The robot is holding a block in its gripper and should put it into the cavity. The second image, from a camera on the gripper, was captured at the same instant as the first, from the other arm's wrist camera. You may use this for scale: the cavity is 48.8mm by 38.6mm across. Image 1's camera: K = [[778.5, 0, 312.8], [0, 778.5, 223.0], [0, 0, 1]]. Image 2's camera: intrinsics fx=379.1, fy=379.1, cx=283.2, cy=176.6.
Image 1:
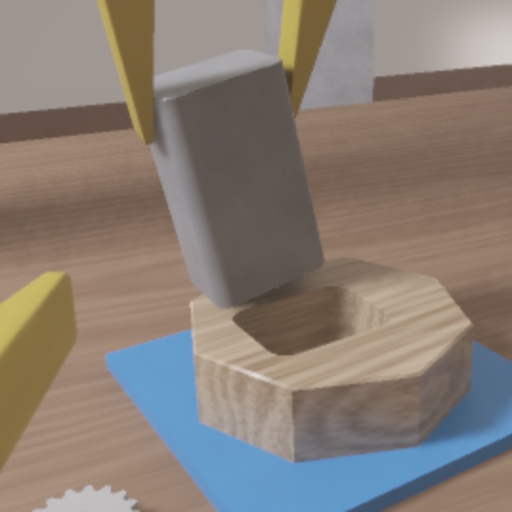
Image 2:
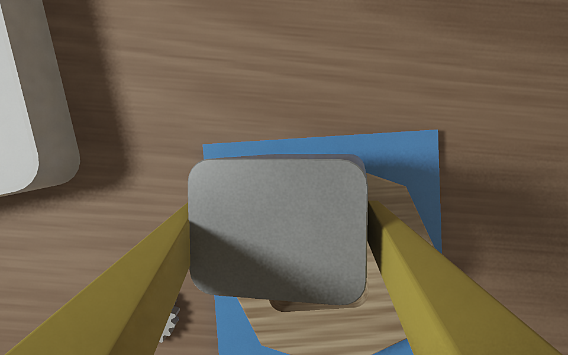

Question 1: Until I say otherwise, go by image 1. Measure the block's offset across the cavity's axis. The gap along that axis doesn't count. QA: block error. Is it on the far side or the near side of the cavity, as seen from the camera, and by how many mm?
Far side, 33.1 mm
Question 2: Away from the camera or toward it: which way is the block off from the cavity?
away
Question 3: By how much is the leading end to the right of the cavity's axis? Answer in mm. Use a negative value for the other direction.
-19.4
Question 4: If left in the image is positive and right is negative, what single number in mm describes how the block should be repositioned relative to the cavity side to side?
-19.4 mm
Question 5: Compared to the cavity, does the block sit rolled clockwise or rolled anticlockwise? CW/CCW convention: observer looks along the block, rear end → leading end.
Clockwise
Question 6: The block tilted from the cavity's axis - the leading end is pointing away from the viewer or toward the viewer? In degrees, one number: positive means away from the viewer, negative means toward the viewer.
5
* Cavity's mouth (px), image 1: (311, 317)
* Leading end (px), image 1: (257, 270)
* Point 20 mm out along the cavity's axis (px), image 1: (309, 266)
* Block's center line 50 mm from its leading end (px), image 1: (227, 153)
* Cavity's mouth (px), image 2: (317, 271)
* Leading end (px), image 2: (312, 193)
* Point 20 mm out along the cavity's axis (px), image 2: (321, 285)
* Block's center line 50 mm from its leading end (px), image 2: (294, 211)
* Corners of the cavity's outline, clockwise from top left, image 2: (264, 234), (365, 228), (369, 306), (269, 312)
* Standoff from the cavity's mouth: 4.8 mm
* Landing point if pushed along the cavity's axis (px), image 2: (311, 192)
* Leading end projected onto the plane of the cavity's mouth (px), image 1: (257, 281)
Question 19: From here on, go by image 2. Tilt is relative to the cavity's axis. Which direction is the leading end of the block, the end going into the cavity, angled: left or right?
right
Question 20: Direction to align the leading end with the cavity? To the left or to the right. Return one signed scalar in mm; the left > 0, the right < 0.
-2.9
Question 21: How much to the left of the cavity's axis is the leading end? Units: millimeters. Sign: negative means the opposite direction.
2.9
